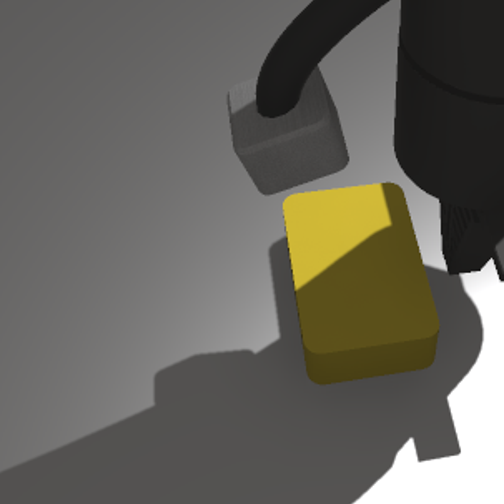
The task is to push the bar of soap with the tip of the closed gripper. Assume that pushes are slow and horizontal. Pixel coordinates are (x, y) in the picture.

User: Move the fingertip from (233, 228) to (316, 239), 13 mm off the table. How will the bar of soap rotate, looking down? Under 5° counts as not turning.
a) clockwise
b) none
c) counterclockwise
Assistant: a
